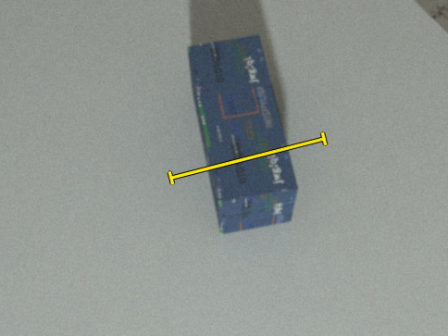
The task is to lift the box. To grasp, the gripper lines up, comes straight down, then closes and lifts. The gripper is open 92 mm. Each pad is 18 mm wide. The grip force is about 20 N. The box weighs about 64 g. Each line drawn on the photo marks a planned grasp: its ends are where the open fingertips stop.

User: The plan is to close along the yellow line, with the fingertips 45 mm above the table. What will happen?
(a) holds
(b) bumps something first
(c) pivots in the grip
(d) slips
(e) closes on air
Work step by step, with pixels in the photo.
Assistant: Open fingertips: [171, 177] and [324, 138]
Way in: clear.
The fingers overlap it by 11 mm from their tips.
Width at the pads: 45 mm
Once gripped, the pads press on it about 5° from head-on.
Weight: about 64 g
Center of mass: [239, 135], 24 mm horizontally from the middle of where it's gripped
The pads can hold that.
Answer: a
